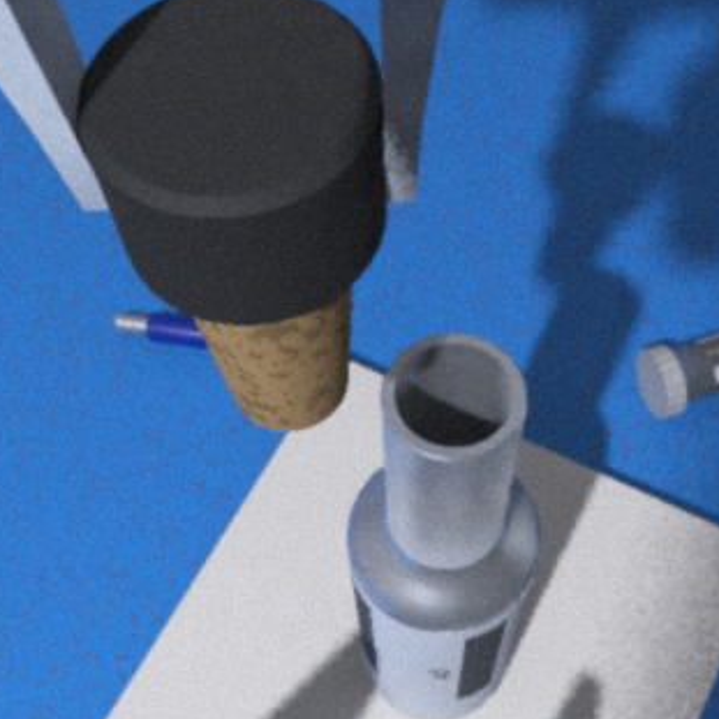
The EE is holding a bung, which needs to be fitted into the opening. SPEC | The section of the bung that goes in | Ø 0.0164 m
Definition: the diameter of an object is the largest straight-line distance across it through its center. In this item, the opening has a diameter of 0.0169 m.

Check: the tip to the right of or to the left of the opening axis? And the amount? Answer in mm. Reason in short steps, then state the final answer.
Tip at [290, 379], opening at [453, 394]
Gap along the axis ≈ 30.0 mm
Pushed straight in, it lands at [313, 489]
Its miss has a component of 145.6 px to the left
Scale that way ≈ 7.22 px/mm
Offset = 145.6 / 7.22 = 20.2 mm
So: Left, 20.2 mm
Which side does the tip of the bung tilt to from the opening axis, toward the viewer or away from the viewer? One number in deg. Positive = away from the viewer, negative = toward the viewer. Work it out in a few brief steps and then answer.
If it were straight, the bung would be seen about 31° from end-on
It's seen about 31° from end-on
Its back end leans 31 - 31 = 0°
So: 0
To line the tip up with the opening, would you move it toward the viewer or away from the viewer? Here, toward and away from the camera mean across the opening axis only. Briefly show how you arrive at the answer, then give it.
Tip at [290, 379], opening at [453, 394]
Gap along the axis ≈ 30.0 mm
Pushed straight in, it lands at [313, 489]
Its miss has a component of 88.1 px toward the viewer
Scale that way ≈ 6.46 px/mm
Offset = 88.1 / 6.46 = 13.6 mm
So: Away
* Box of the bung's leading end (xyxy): [232, 329, 348, 431]
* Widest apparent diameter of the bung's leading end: 118 px
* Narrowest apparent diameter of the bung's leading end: 101 px
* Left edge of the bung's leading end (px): [231, 382]
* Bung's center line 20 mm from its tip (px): [267, 272]
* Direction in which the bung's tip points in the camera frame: [0.04, 0.41, 0.91]
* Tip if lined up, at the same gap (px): [462, 267]
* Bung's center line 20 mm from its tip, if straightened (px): [268, 272]
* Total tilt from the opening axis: 0 degrees
